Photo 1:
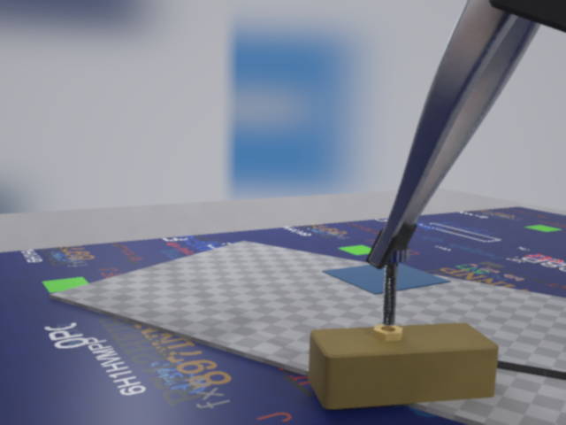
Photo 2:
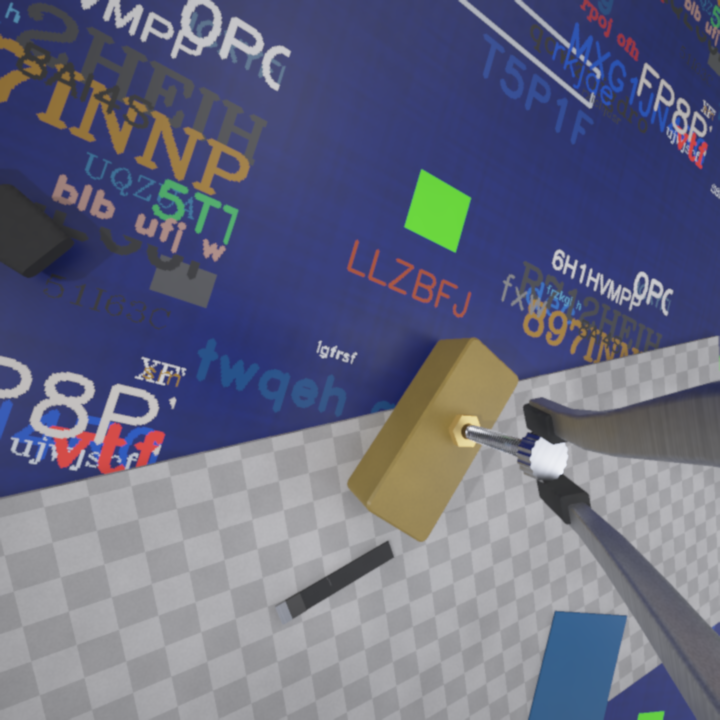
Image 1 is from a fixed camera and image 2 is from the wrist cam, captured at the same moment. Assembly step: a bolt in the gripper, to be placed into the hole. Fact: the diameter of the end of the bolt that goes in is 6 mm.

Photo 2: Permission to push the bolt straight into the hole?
Yes. It's lined up and straight, so slide it straight in.
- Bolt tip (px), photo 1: (388, 324)
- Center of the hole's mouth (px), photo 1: (388, 328)
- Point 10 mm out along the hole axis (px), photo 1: (389, 306)
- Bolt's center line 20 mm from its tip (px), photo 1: (390, 279)
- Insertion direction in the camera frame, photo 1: [-0.03, 0.98, 0.17]
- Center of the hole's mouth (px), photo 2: (467, 431)
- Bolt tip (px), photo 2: (471, 432)
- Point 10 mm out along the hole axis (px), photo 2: (485, 437)
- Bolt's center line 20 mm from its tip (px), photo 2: (511, 445)
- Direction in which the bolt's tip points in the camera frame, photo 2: [-0.36, -0.04, 0.93]
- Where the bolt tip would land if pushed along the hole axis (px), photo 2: (468, 431)
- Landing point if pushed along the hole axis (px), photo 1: (387, 328)
